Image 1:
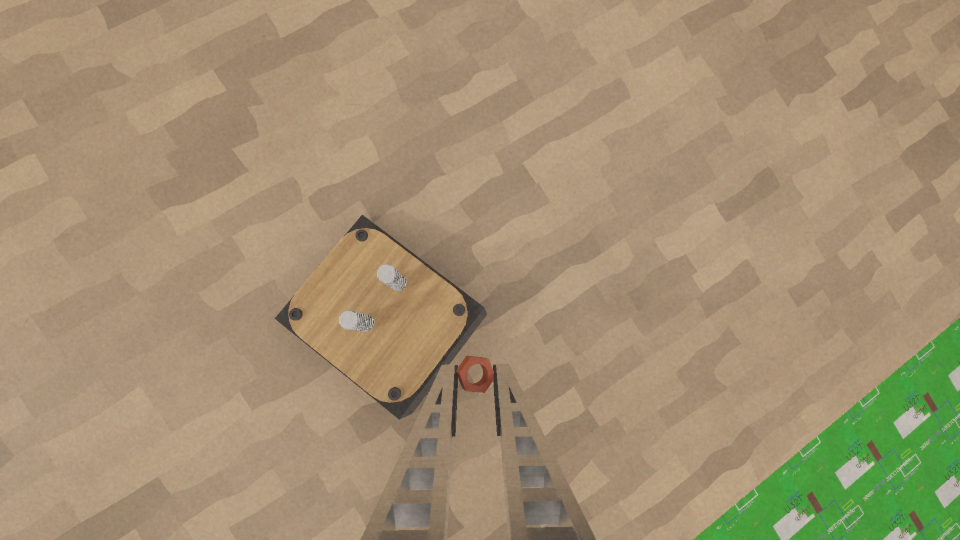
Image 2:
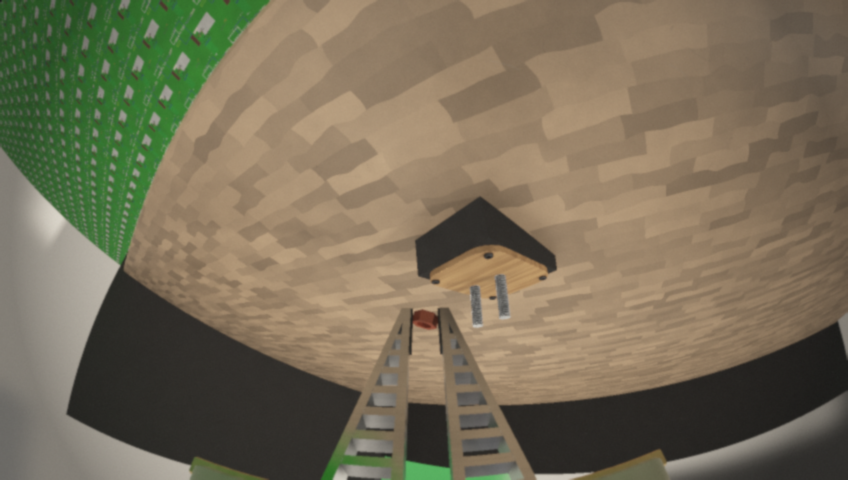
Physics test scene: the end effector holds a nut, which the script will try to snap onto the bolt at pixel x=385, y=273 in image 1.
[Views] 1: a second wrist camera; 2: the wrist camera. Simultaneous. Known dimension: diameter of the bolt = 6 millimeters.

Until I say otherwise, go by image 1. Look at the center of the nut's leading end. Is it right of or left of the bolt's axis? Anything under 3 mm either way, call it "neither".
Right
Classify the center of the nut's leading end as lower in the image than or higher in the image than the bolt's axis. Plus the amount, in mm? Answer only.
Lower, 30.4 mm
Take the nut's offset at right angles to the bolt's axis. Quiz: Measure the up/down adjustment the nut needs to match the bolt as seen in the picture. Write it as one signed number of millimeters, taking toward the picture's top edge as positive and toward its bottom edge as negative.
+30.4 mm
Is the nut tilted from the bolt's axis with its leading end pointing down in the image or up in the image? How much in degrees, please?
Up, 4.1 degrees
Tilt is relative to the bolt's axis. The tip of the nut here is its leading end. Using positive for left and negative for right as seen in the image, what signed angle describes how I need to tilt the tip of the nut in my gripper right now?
-15.7°
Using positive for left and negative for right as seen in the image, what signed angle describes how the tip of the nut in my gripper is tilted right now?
15.7°
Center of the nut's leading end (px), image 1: [473, 372]
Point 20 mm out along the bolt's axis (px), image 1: [370, 260]
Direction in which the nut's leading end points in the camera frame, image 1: [-0.28, 0.09, 0.95]
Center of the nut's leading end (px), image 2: [426, 314]
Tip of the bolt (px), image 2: [477, 326]
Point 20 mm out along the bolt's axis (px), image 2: [480, 363]
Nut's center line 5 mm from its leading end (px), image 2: [423, 324]
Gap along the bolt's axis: 1.6 mm
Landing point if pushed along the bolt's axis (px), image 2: [426, 310]
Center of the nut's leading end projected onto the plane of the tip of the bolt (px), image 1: [473, 372]
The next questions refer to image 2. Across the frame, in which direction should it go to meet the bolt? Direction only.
right
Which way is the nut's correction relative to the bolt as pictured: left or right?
Right
